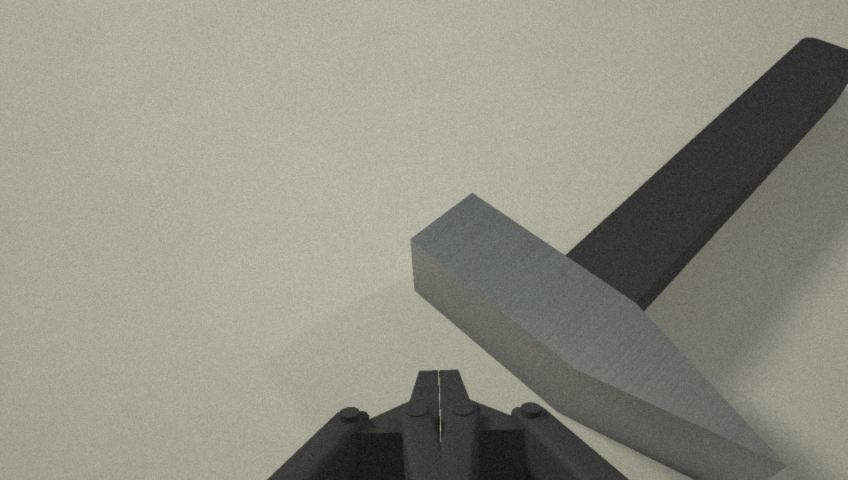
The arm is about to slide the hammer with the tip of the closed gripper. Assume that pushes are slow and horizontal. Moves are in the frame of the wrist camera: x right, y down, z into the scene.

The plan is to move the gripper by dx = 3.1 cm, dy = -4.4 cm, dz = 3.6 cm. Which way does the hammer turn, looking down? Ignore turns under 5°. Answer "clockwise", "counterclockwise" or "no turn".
clockwise

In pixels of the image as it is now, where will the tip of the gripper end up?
(529, 246)

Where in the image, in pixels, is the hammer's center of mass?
(568, 302)
